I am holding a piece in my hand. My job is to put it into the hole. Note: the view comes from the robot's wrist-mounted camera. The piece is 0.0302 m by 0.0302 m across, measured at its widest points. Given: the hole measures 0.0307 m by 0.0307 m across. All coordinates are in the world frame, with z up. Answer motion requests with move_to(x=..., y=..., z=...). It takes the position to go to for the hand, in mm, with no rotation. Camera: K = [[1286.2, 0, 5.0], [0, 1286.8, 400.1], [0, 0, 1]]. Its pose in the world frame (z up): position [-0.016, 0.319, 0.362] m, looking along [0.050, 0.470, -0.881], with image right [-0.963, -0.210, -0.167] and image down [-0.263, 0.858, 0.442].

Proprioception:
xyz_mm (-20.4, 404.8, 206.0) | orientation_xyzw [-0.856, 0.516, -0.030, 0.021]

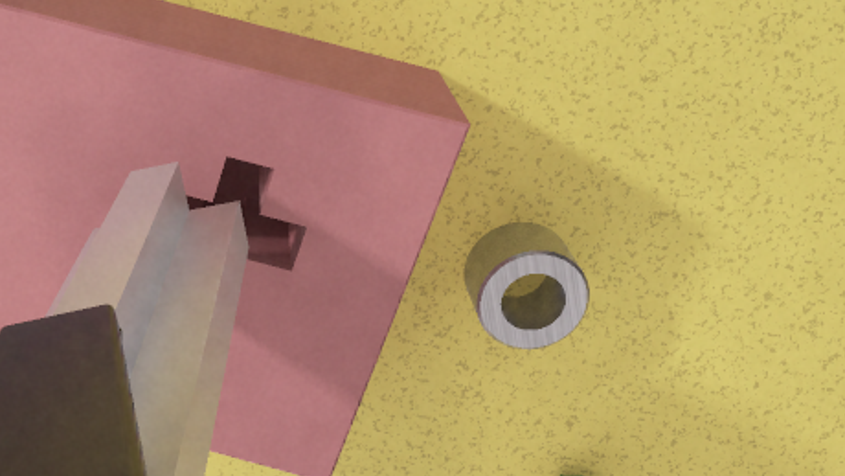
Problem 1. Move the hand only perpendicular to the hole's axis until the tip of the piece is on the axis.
move_to(x=-32.4, y=404.5, z=206.0)
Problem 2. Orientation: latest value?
[-0.856, 0.516, -0.030, 0.021]
